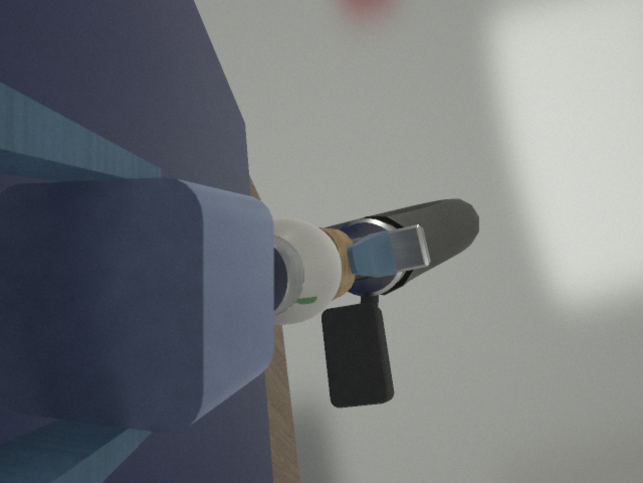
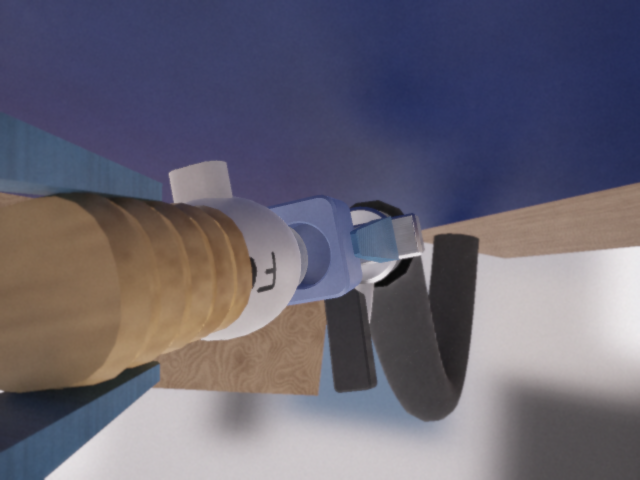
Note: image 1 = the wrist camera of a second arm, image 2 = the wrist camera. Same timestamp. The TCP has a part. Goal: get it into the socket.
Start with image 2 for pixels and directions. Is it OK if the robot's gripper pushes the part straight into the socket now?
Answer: Yes. It's lined up and straight, so push it straight in.
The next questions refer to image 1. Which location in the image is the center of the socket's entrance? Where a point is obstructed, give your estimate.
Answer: [196, 288]
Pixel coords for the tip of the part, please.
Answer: [247, 278]
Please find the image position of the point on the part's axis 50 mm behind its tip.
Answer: [300, 268]
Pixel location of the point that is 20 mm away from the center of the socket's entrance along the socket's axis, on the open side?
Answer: [235, 281]
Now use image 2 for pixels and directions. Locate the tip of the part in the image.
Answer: [273, 259]
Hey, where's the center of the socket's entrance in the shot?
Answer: [298, 255]
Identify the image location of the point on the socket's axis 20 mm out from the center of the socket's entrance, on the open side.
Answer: [282, 257]
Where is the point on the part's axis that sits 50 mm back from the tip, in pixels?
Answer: [198, 270]
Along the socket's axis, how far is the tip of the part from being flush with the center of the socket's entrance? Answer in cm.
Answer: 2.84 cm
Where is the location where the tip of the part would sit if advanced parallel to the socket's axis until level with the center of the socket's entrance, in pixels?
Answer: [298, 255]
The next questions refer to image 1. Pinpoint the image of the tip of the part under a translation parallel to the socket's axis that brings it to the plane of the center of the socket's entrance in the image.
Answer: [196, 288]
